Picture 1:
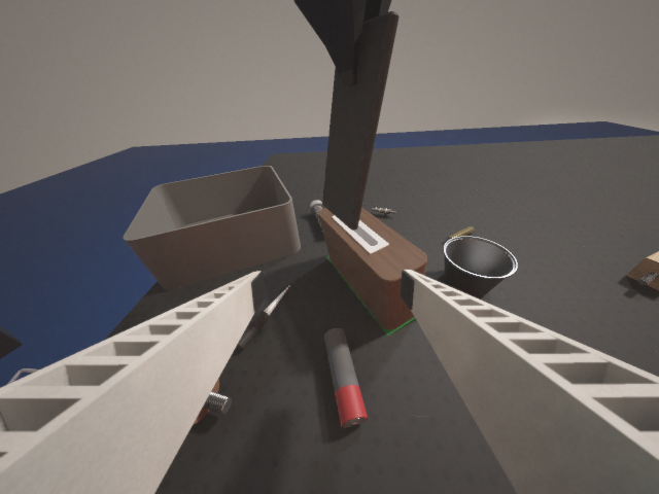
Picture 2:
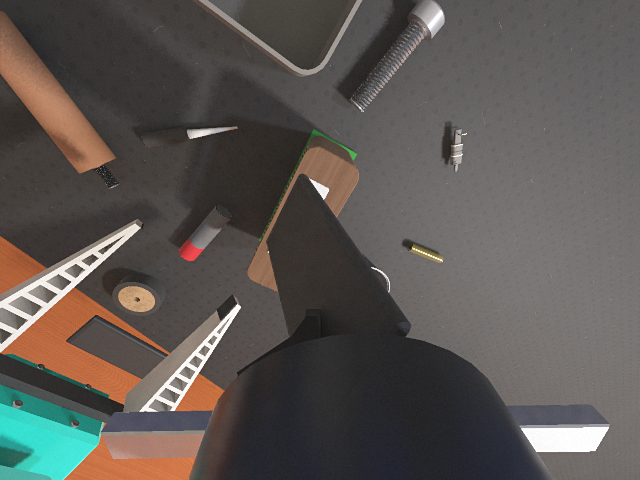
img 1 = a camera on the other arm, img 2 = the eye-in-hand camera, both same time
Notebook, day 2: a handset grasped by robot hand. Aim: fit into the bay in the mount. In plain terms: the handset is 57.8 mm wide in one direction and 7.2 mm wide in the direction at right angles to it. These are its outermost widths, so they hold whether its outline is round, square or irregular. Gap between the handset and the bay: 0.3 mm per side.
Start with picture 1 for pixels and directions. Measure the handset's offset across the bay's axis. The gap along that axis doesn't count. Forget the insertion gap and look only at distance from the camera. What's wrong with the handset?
Too far from the camera.
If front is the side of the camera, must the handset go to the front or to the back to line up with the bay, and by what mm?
To the front, 4 mm.
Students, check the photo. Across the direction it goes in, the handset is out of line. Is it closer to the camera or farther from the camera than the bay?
Farther
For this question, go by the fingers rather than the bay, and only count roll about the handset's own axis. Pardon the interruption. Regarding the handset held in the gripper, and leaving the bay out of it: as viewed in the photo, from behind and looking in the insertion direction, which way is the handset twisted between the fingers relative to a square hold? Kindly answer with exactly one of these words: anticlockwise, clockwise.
clockwise
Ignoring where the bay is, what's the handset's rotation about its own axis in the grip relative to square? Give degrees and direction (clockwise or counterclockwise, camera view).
30° clockwise
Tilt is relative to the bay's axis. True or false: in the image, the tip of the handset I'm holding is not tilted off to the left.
False
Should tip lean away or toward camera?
away
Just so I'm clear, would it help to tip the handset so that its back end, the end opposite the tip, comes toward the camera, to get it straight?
Yes
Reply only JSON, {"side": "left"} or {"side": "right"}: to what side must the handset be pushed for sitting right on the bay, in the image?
{"side": "right"}
